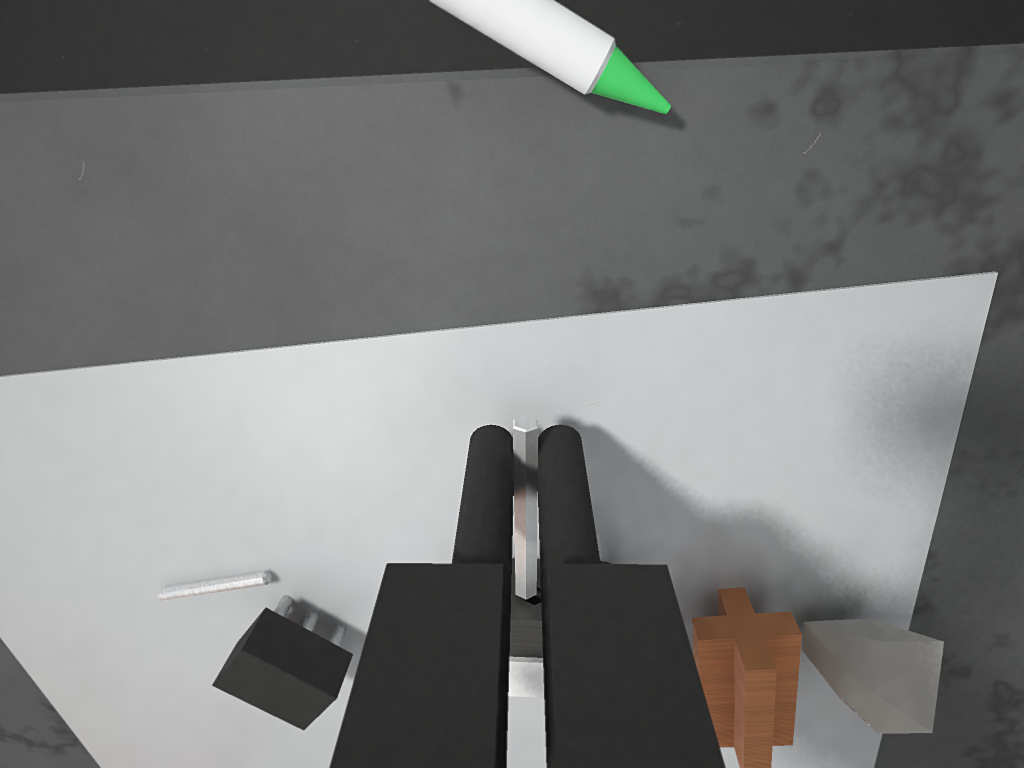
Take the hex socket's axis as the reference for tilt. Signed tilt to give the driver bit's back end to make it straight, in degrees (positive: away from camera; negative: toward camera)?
+3°
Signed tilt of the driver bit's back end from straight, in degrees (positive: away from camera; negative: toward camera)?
-3°
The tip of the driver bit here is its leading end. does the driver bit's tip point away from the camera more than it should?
yes
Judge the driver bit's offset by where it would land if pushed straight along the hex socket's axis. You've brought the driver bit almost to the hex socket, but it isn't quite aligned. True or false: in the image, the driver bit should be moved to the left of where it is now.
False
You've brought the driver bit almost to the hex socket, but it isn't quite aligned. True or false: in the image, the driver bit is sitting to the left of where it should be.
True
